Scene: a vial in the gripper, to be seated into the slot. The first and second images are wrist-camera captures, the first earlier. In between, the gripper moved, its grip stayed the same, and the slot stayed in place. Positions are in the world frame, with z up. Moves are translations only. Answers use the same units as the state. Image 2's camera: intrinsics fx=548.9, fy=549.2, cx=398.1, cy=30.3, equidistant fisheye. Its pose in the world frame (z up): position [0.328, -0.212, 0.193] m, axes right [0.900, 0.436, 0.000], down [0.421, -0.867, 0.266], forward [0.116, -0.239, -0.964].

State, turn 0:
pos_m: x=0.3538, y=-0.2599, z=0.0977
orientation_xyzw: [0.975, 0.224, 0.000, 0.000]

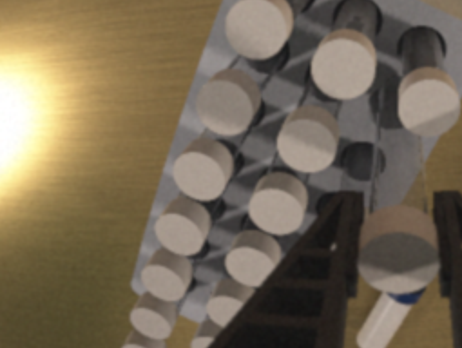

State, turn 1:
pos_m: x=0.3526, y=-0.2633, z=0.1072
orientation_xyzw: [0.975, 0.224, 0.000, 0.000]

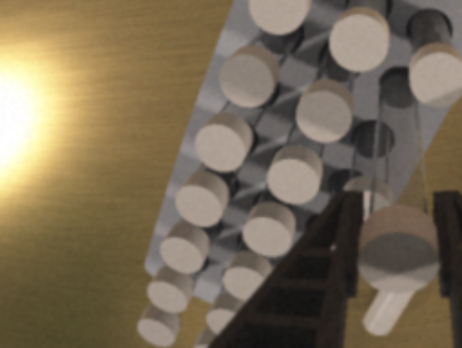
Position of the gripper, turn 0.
x=0.3538, y=-0.2599, z=0.0977
